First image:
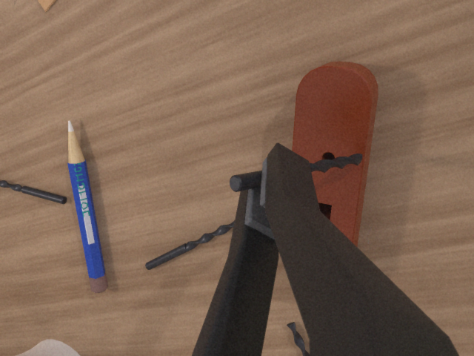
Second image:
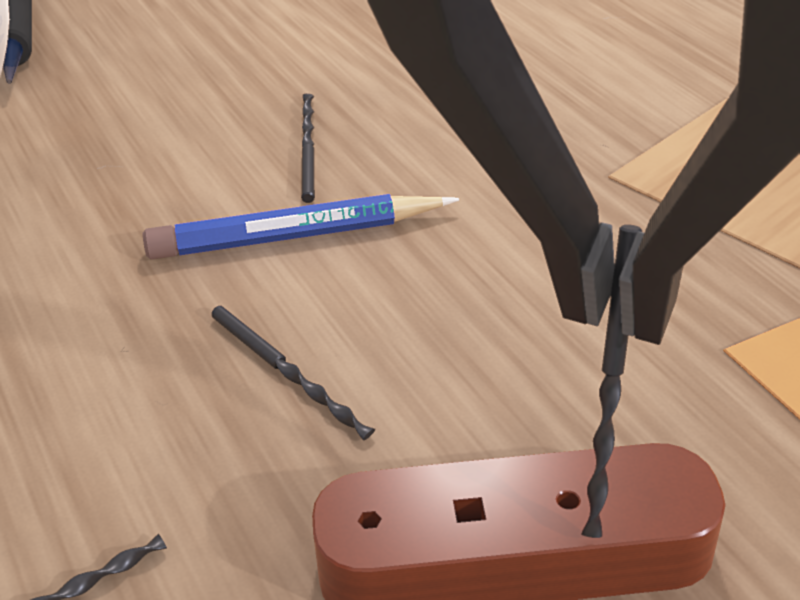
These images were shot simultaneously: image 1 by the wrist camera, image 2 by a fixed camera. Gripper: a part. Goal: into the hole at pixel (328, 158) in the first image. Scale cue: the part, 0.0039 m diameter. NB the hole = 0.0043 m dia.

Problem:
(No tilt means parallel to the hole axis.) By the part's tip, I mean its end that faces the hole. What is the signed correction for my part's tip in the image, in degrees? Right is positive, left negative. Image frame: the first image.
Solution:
-20°

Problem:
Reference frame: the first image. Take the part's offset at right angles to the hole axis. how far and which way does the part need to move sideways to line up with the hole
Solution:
10.3 mm left

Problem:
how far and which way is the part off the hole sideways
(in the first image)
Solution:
10.3 mm right

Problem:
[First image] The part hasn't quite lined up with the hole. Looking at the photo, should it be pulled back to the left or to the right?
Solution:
It should be pulled back to the left.

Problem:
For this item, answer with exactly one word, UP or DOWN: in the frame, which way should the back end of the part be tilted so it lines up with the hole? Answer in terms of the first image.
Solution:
DOWN

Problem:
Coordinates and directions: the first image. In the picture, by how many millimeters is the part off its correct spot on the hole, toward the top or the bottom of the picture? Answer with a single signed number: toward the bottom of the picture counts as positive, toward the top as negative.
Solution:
-1.6 mm
